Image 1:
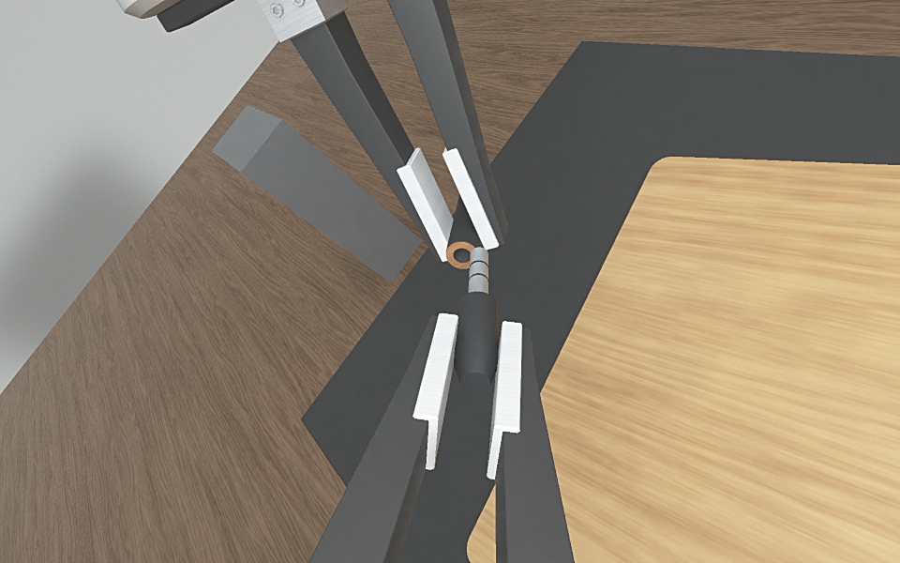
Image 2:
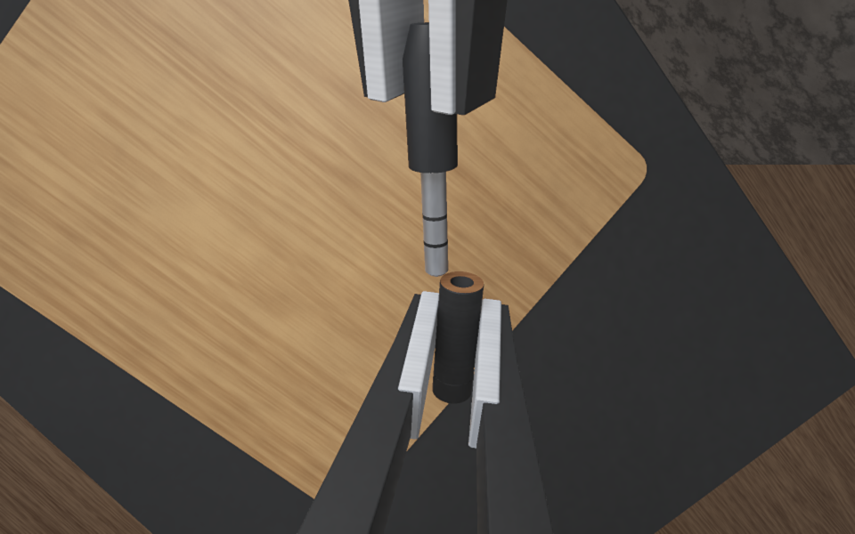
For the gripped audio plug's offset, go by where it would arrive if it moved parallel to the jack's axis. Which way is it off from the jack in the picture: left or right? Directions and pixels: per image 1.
Right
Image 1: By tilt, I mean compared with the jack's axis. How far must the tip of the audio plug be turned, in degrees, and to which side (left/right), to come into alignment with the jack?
4 degrees, right
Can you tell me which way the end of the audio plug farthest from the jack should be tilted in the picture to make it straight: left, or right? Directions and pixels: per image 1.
Left
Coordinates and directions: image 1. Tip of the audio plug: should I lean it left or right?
Right.
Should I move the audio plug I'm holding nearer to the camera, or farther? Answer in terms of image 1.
I should move it farther.
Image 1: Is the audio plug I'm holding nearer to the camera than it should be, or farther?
It's nearer than it should be.
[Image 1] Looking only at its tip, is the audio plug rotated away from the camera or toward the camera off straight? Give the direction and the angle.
Away from the camera, 3°
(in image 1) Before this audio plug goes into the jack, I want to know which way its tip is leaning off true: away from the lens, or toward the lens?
Away from the lens
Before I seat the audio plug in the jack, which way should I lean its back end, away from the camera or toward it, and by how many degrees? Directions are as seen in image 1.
Away from the camera, by 3 degrees.
